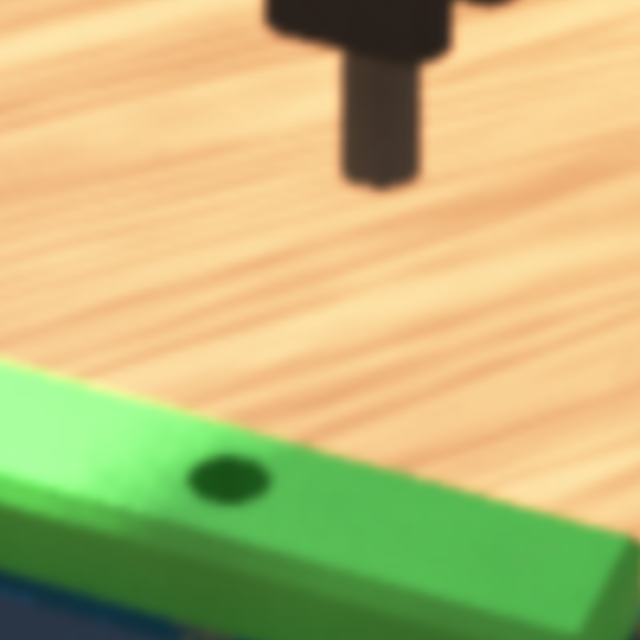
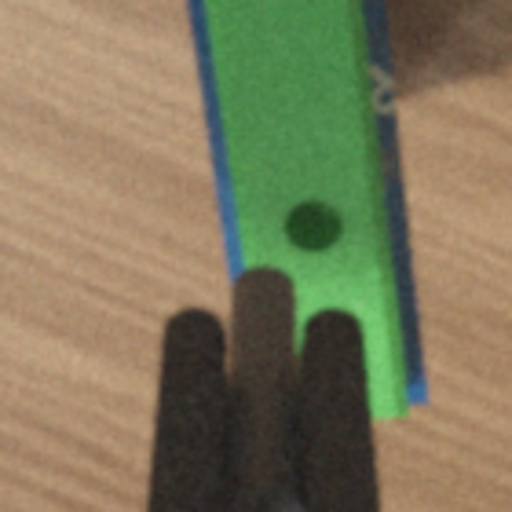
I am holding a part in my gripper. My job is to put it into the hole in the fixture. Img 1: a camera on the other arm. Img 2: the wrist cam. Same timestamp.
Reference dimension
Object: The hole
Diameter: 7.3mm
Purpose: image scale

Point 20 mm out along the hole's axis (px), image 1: (248, 271)
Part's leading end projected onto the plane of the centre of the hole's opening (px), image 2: (266, 163)
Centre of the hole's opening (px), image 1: (228, 479)
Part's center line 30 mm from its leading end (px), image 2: (263, 504)
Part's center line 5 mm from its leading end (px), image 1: (381, 116)
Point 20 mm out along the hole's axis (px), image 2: (317, 315)
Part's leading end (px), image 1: (380, 171)
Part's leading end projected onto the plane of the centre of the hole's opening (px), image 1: (349, 478)
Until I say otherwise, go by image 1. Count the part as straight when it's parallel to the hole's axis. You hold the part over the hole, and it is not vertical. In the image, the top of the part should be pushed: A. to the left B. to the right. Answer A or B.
B
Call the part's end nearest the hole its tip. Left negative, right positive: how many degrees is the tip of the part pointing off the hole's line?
5°
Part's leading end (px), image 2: (263, 292)
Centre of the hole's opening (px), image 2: (313, 226)
